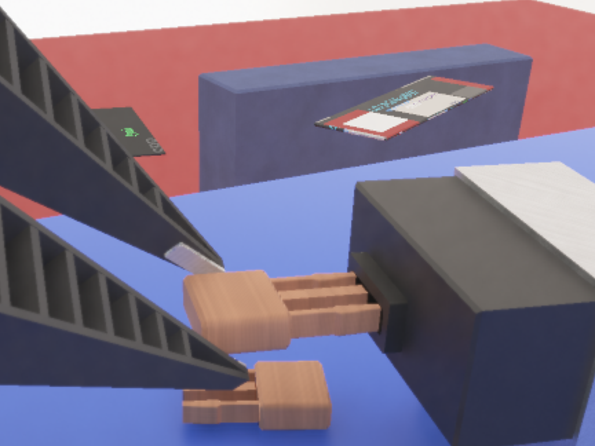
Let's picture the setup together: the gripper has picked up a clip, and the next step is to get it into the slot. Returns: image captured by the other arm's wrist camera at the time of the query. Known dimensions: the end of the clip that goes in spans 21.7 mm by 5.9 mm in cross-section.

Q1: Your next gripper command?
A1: It's lined up and straight, so push it straight in.
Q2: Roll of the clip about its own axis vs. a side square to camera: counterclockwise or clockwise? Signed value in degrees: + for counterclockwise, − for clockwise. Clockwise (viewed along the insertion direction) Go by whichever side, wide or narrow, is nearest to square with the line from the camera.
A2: -26
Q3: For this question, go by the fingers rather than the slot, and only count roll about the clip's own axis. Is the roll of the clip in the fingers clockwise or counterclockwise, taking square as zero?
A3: Counterclockwise
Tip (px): (365, 300)
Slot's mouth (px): (365, 301)
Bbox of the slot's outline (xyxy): [349, 268, 383, 336]
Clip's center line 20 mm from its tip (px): (280, 307)
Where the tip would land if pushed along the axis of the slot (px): (365, 300)
